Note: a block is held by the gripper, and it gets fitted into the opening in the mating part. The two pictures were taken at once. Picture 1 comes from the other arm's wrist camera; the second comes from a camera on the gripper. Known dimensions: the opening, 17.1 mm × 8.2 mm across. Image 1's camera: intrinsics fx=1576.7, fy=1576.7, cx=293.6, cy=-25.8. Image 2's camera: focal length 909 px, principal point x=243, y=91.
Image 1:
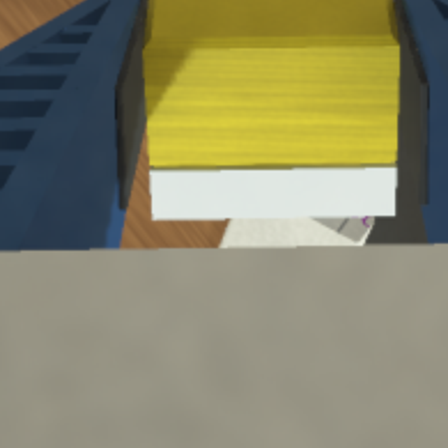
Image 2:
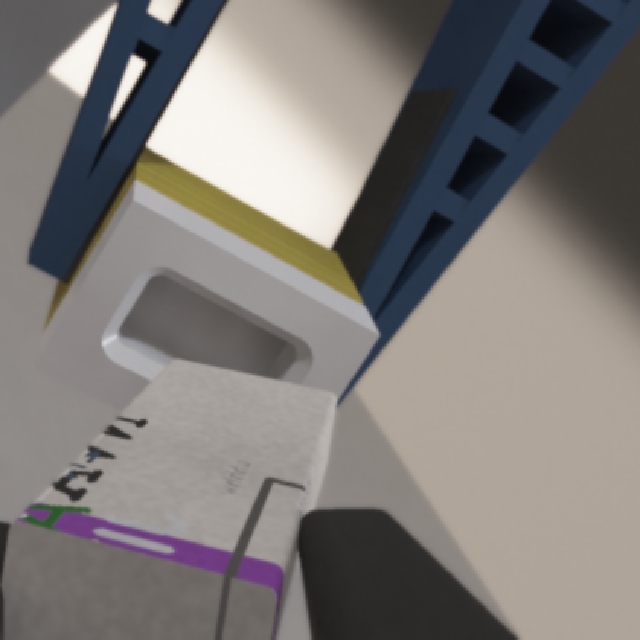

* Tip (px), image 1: x=310, y=200
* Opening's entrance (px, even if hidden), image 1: x=273, y=169
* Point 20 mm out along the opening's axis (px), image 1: x=274, y=297
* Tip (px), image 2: x=247, y=412
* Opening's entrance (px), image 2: x=208, y=350
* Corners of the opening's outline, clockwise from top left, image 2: x=154, y=275, x=304, y=355, x=261, y=422, x=111, y=345
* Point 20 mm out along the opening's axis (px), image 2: x=221, y=470
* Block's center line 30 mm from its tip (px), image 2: x=151, y=578
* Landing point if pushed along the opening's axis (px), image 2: x=242, y=382
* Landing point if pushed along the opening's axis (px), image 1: x=310, y=162
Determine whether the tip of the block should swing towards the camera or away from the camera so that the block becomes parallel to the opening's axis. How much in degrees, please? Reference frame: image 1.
Towards, 1°
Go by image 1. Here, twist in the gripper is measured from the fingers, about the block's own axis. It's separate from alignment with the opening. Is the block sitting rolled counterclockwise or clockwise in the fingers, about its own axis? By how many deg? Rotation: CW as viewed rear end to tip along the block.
Clockwise, 10°
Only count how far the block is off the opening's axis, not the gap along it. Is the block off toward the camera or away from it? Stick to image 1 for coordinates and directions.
away
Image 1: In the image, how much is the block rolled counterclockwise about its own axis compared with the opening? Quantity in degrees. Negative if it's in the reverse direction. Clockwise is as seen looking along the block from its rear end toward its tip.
23
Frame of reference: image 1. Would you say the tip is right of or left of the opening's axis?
Right
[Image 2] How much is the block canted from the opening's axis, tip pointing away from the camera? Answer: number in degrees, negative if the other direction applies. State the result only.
13
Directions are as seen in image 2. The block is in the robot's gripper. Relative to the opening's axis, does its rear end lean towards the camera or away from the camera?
Towards
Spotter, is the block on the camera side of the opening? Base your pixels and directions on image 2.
No
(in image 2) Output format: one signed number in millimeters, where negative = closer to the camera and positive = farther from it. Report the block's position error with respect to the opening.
4
